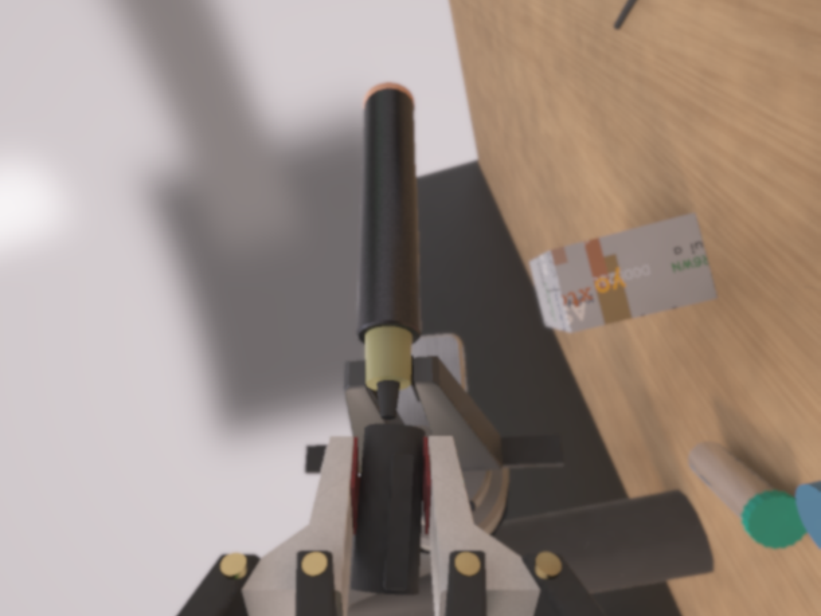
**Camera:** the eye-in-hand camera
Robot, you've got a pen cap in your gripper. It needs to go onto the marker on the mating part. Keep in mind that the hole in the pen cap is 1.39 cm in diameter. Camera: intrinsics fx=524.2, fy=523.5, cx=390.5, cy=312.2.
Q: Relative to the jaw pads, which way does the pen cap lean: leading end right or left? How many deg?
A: Right, 4 deg
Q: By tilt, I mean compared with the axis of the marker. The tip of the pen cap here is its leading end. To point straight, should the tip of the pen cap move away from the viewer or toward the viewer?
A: away
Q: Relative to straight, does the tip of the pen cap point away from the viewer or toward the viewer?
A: toward
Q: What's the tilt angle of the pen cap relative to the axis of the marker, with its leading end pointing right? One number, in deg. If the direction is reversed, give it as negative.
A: 4
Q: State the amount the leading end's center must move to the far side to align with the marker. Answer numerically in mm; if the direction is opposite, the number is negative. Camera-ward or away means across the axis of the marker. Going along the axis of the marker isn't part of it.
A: 0
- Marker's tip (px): [388, 417]
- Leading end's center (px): [395, 429]
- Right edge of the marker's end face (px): [395, 417]
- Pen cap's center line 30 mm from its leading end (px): [386, 556]
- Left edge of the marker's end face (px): [380, 417]
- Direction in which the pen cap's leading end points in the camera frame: [0.07, -0.92, 0.40]
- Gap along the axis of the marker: 3 mm
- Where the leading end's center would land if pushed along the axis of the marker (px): [394, 417]
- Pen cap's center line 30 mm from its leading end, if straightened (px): [395, 556]
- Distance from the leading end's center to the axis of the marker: 2 mm
